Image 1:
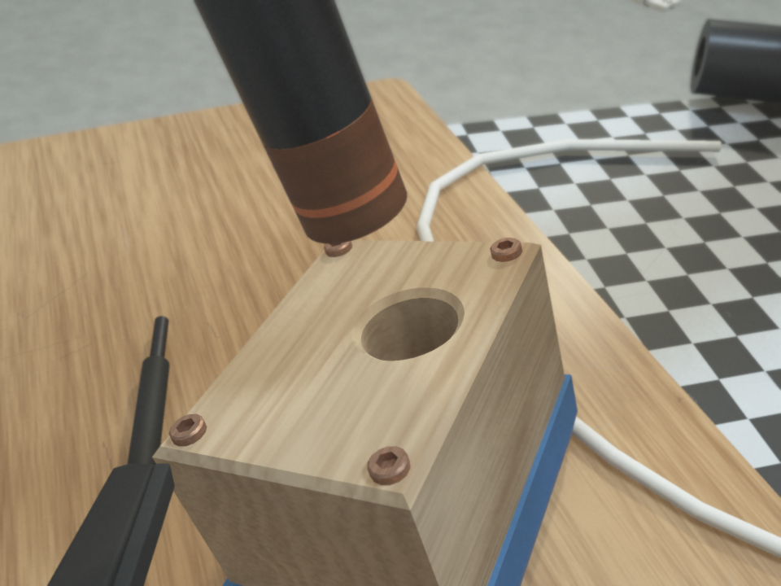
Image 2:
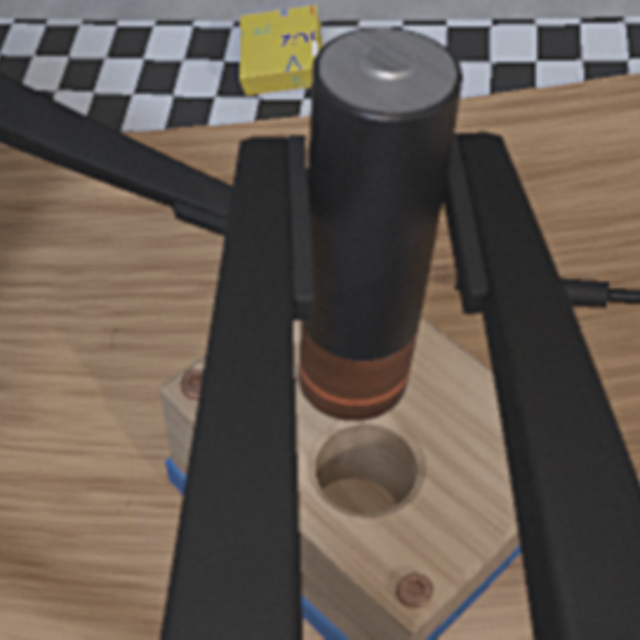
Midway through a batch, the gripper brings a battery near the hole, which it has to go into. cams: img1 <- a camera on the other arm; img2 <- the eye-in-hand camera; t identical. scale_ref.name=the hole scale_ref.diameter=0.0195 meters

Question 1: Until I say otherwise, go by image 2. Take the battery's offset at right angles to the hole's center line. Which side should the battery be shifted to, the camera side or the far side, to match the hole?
The camera side, 2.7 mm.
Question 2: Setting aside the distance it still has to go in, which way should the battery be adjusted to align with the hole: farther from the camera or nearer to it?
Nearer
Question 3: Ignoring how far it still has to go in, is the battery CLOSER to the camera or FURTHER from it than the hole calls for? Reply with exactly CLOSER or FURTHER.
FURTHER
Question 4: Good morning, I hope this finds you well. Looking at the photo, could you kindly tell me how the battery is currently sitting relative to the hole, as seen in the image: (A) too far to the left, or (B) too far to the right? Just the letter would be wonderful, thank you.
A
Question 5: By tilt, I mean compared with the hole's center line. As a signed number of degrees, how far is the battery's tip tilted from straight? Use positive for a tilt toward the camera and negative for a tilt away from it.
+4°
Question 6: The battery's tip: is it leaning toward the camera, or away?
toward
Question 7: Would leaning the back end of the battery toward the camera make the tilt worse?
No
